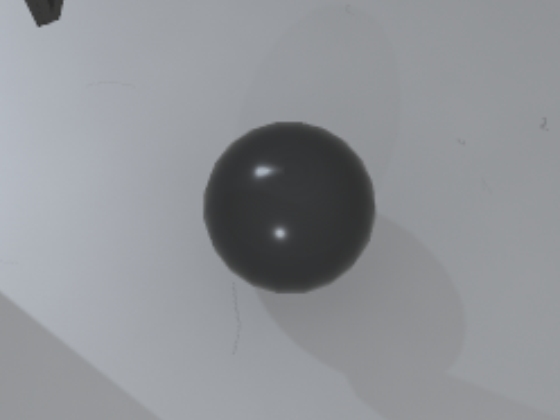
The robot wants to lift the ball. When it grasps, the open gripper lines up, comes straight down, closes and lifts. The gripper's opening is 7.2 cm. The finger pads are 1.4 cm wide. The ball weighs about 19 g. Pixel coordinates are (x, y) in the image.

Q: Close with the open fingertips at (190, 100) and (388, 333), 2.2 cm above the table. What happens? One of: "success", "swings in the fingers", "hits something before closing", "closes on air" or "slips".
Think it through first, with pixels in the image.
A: Way in: clear.
The fingers overlap it by 1.7 cm from their tips.
Width at the pads: 3.8 cm
Once gripped, the pads press on it about 10° from head-on.
Weight: about 19 g
Center of mass: (289, 207), 0.2 cm horizontally from the middle of where it's gripped
The pads can hold that.
Answer: success
